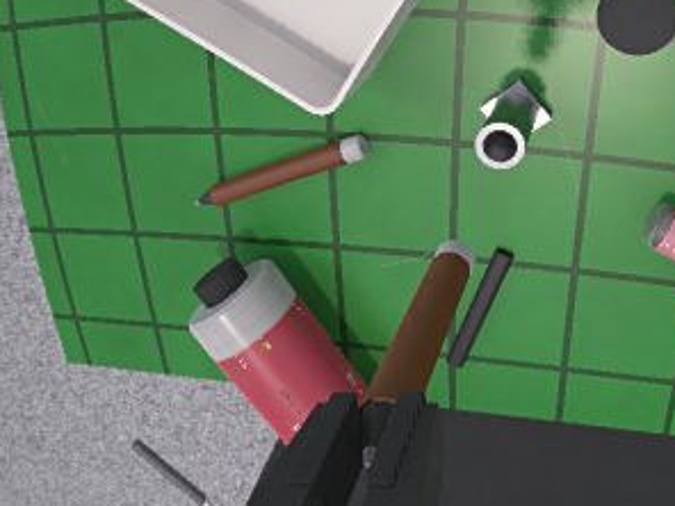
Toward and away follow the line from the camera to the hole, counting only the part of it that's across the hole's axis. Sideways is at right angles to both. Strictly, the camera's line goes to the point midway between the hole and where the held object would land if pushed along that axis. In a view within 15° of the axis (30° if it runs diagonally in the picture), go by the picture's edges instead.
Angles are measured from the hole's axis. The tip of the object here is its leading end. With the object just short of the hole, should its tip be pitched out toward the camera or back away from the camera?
Out toward the camera
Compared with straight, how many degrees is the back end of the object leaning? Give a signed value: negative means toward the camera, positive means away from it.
-6.2°
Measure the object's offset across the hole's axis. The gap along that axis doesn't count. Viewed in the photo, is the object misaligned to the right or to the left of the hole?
Right
